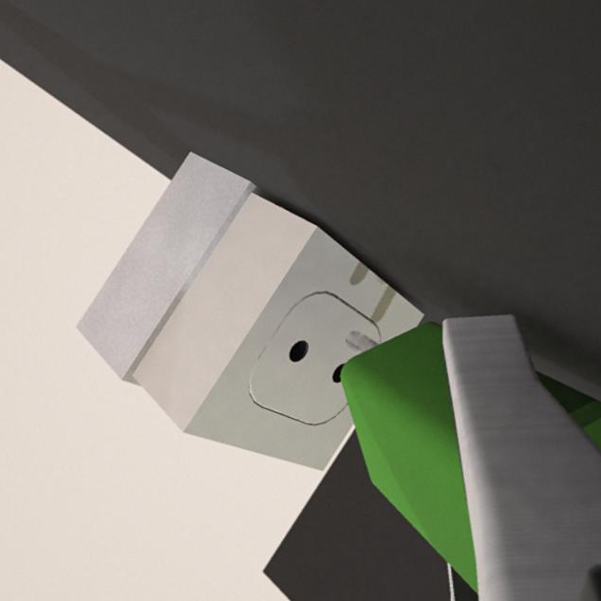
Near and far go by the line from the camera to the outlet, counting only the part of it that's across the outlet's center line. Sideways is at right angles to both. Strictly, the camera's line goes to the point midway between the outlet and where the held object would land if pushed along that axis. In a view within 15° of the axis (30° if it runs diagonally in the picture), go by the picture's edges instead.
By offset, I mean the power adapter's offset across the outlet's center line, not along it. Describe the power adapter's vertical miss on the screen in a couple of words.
Too far up
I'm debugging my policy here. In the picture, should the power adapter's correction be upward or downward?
Downward
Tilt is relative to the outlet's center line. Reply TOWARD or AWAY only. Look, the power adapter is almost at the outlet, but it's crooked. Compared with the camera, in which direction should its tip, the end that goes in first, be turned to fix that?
TOWARD
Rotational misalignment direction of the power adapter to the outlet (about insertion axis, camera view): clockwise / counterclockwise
clockwise
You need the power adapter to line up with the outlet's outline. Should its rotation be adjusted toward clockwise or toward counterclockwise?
It should be adjusted toward counterclockwise.
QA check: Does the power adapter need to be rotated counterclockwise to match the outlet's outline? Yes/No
Yes
